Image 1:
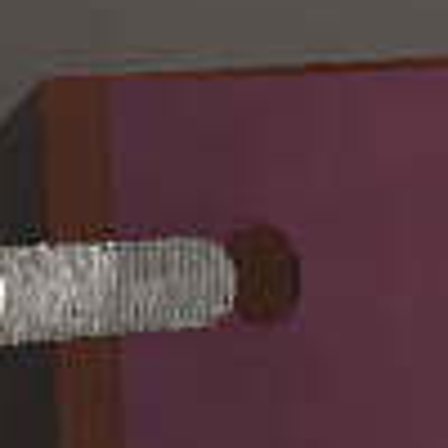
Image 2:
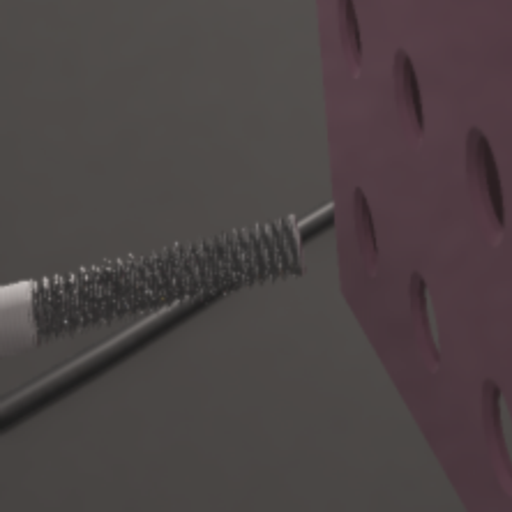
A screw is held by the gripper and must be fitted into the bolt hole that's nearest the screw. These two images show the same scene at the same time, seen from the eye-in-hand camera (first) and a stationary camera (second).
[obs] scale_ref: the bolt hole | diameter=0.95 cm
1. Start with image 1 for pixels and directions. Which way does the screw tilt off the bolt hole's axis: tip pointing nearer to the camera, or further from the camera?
Nearer
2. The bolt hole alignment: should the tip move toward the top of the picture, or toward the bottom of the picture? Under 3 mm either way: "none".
none
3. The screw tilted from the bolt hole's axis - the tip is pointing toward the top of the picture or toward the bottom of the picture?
Down
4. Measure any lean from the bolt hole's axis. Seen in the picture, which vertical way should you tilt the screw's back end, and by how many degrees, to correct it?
Down, 3.5°
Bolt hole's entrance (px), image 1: (252, 275)
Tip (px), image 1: (204, 282)
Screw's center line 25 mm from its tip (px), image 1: (6, 295)
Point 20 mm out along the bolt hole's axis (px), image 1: (114, 297)
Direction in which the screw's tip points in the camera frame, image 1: [0.69, 0.04, 0.73]
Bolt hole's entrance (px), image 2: (365, 231)
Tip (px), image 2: (299, 244)
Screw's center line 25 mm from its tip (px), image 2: (71, 304)
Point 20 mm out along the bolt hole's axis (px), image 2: (193, 273)
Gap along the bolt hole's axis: 7.9 mm
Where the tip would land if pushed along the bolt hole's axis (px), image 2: (364, 228)
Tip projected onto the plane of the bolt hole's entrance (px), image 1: (255, 273)
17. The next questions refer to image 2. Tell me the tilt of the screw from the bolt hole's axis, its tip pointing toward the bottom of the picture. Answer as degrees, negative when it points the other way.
-1.1
